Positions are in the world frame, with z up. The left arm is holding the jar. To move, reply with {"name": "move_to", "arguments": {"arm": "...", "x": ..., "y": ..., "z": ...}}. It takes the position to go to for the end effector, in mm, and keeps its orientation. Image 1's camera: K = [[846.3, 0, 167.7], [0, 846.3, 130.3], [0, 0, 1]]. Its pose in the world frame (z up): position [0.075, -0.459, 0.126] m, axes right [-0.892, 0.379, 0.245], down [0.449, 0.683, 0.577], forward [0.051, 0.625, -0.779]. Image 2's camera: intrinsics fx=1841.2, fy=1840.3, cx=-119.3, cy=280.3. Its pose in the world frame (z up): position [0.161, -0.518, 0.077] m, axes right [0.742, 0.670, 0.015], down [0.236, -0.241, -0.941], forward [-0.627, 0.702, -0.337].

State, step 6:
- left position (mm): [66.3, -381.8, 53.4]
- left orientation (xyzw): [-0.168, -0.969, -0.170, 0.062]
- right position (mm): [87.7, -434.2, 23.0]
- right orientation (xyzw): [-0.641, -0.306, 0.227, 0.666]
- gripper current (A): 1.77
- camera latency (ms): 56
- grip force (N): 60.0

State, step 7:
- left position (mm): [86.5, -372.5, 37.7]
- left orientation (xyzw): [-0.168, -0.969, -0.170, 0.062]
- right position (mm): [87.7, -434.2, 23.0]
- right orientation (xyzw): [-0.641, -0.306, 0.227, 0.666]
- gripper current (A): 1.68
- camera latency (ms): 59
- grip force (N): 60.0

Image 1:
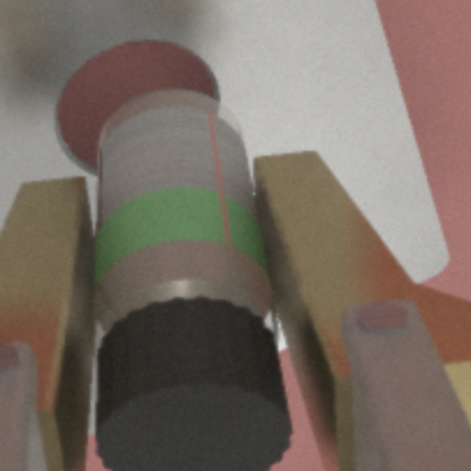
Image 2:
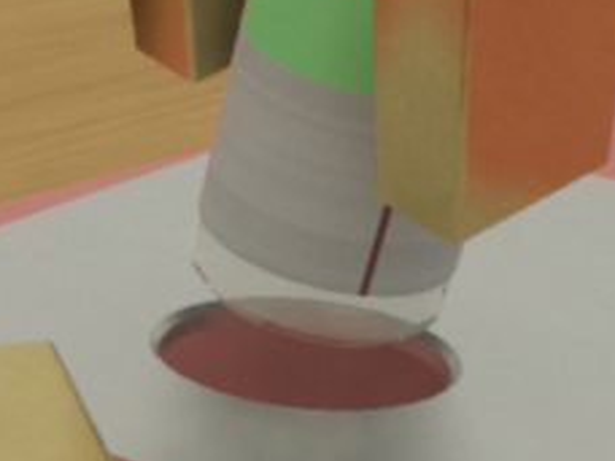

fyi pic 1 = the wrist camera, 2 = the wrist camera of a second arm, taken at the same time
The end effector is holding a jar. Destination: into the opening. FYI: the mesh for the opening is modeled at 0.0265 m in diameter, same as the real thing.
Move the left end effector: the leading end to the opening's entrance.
{"name": "move_to", "arguments": {"arm": "left", "x": 89.2, "y": -377.7, "z": 34.1}}
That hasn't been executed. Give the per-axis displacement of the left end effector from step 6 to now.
[20.2, 9.3, -15.7]
